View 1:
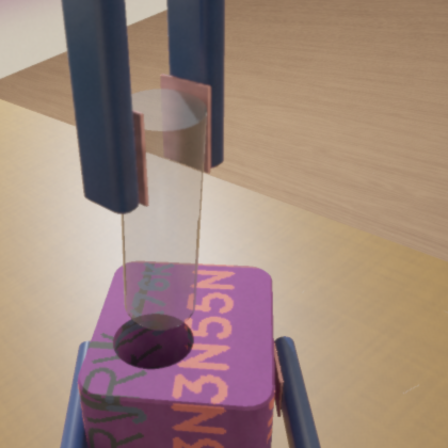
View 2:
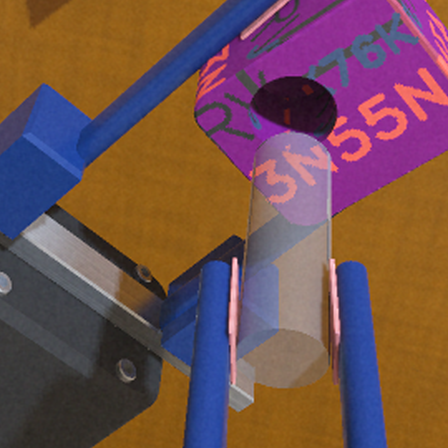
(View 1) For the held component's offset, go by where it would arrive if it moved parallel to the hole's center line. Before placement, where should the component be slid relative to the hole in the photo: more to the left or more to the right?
It should be slid more to the left.
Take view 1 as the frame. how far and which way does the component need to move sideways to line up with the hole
2 mm left
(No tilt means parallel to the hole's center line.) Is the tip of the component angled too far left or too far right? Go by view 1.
Too far left
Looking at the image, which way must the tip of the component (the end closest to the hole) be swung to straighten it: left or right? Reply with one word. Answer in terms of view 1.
right
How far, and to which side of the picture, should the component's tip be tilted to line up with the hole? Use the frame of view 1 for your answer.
3° to the right
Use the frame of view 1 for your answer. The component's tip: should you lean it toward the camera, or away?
toward
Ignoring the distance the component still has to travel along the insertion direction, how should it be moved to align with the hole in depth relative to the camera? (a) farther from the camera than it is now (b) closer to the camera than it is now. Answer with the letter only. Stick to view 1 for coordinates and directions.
a
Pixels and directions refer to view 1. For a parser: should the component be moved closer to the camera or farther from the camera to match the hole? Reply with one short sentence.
It should be moved farther from the camera.
